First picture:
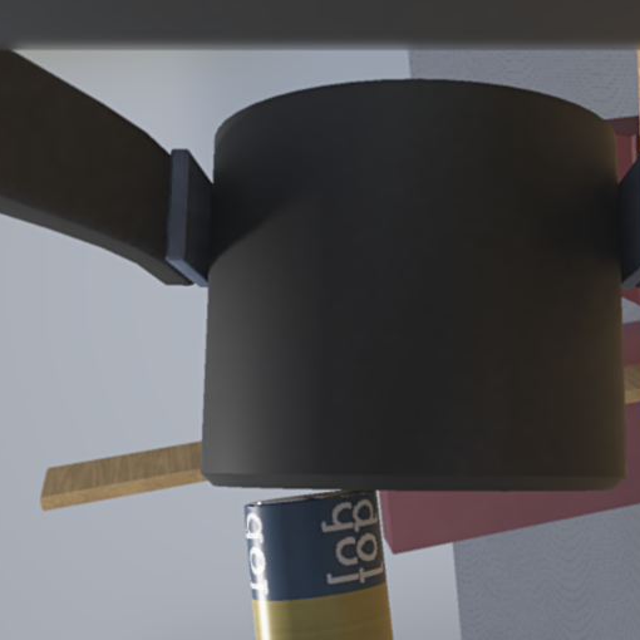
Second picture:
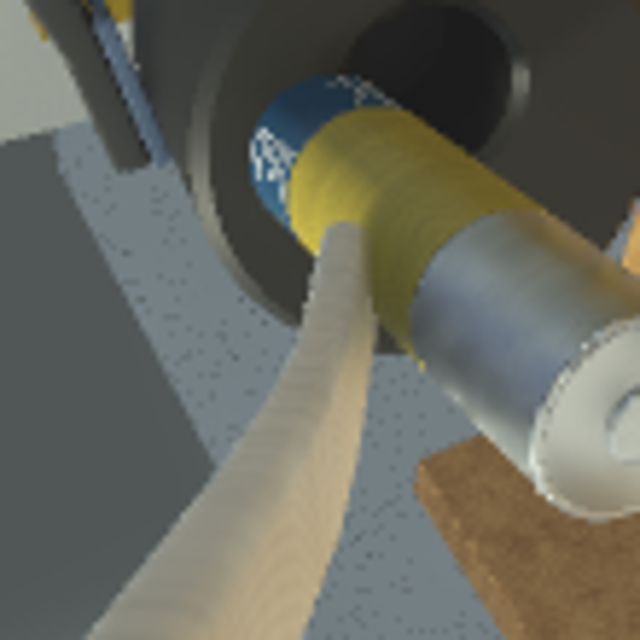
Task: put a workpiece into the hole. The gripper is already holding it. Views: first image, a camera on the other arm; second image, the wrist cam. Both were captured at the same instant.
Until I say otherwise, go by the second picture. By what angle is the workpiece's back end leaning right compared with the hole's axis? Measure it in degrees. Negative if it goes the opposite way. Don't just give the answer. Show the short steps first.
Tip at (324, 149)
50 mm back along its center line: (540, 336)
If it were straight, that would be at (473, 362)
The difference has a component of 70.1 px right
At about 11.12 px/mm, that's 70.1 / 11.12 = 6.3 mm
Its back end leans asin(6.3 / 50) = 7° that way, so its tip points left
Answer: 7
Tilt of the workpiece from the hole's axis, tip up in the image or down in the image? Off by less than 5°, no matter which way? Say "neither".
neither
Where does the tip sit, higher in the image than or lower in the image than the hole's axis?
Lower
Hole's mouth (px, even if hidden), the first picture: (414, 487)
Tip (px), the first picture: (310, 495)
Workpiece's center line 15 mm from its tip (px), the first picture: (321, 607)
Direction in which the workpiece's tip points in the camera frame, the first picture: [-0.12, -0.98, 0.17]
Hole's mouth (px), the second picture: (433, 94)
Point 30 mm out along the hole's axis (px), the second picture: (529, 193)
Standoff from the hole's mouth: 1.2 mm
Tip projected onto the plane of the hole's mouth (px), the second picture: (321, 146)
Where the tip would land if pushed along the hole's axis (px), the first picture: (310, 486)
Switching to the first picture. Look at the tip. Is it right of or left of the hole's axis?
Left
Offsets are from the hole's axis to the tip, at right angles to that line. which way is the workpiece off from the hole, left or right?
left
